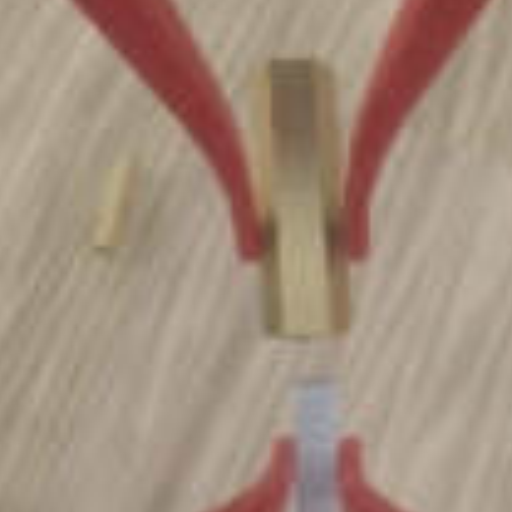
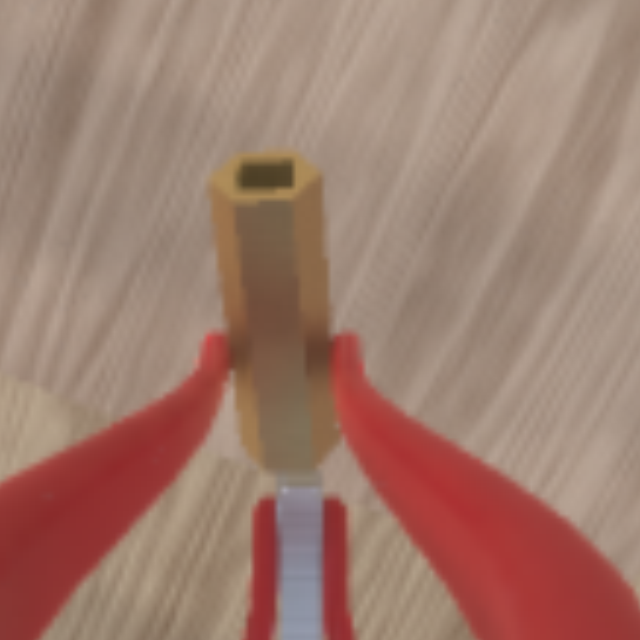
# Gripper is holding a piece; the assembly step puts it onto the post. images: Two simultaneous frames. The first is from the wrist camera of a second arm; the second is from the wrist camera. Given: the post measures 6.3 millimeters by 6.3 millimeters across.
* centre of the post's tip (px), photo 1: (316, 377)
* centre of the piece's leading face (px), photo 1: (308, 337)
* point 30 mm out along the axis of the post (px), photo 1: (317, 181)
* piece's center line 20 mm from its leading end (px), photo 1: (300, 206)
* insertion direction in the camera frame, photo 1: [0.00, 1.00, -0.04]
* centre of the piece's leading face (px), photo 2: (290, 444)
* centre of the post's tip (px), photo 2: (299, 479)
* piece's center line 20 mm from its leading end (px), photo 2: (278, 326)
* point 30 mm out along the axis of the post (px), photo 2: (298, 302)
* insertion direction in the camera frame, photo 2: [-0.01, 0.83, 0.55]
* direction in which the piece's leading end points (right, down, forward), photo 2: [0.05, 0.83, 0.55]
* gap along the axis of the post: 6.1 mm
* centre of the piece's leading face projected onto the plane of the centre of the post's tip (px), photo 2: (290, 477)
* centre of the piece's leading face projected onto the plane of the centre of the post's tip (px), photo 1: (308, 377)
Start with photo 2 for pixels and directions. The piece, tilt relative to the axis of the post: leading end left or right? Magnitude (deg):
3.7° right
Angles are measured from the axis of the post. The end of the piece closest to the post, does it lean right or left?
It leans right.
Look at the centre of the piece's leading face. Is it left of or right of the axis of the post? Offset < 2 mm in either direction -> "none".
none
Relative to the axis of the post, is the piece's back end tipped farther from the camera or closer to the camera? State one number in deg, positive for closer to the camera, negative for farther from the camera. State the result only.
0.0
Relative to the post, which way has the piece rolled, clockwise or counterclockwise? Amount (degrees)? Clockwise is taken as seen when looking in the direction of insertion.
0.1° clockwise
